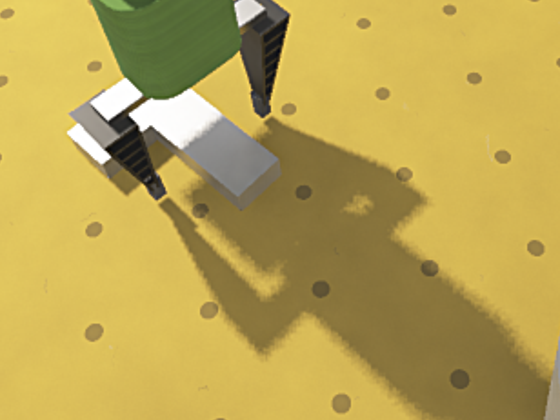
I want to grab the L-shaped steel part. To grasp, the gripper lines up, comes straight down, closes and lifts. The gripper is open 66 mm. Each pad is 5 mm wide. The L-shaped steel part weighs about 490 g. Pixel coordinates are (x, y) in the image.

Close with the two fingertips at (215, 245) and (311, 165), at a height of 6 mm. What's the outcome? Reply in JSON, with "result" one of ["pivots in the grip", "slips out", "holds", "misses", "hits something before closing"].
{"result": "misses"}
